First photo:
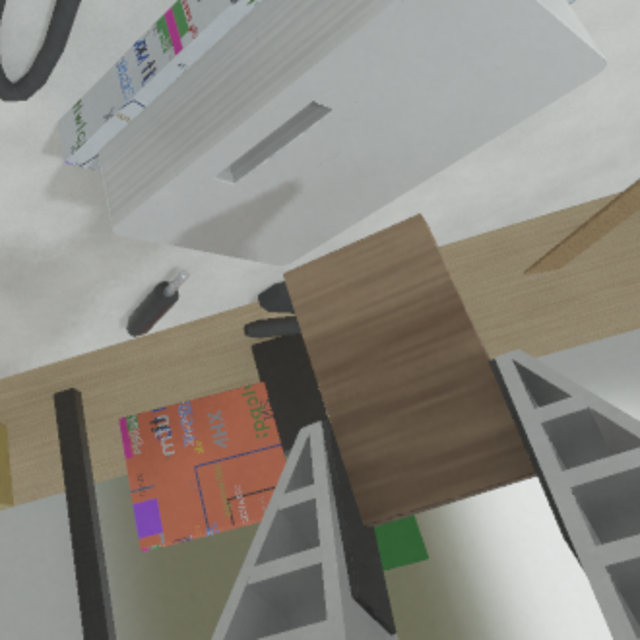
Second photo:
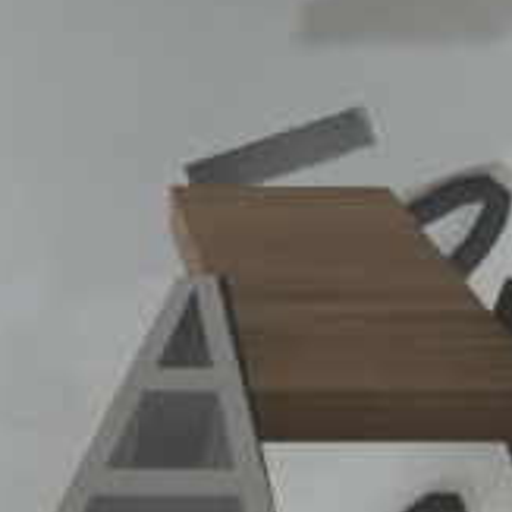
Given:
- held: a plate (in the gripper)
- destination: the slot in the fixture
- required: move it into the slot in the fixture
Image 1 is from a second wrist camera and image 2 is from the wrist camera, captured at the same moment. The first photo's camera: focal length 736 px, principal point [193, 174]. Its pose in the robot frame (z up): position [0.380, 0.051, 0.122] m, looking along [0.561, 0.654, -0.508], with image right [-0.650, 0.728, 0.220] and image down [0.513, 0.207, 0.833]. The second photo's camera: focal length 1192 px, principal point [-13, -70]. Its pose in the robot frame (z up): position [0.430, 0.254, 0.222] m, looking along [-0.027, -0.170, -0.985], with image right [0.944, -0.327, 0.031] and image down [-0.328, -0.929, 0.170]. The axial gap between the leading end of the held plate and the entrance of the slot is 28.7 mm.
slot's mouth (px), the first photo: [271, 146]
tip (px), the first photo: [353, 248]
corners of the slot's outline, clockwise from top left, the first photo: [213, 178], [313, 102], [333, 111], [234, 184]
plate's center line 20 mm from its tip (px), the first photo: [389, 340]
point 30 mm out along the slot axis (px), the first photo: [311, 266]
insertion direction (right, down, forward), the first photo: [-0.22, -0.83, 0.51]
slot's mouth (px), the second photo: [282, 154]
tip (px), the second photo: [277, 205]
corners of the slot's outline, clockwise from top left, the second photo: [185, 166], [366, 104], [378, 143], [198, 205]
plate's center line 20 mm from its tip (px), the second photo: [317, 275]
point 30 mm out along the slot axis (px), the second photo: [340, 231]
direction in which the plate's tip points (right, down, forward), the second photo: [-0.01, -0.20, 0.98]
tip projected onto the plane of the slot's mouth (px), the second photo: [230, 136]
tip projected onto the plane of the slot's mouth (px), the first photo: [311, 135]
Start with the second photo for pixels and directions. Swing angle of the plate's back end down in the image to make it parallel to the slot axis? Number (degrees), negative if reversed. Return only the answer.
-2
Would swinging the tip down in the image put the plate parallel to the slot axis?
yes
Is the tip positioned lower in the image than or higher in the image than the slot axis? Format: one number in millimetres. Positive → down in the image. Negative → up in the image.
-3.3
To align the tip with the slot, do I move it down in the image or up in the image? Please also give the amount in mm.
3.3 mm down
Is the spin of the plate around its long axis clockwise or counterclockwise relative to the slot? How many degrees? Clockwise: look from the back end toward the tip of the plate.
19 degrees clockwise
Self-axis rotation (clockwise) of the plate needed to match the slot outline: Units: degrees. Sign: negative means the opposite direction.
-19
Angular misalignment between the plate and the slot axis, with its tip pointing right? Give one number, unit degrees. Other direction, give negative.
1
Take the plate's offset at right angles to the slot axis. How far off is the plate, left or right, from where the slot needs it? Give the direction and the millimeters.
8.7 mm left
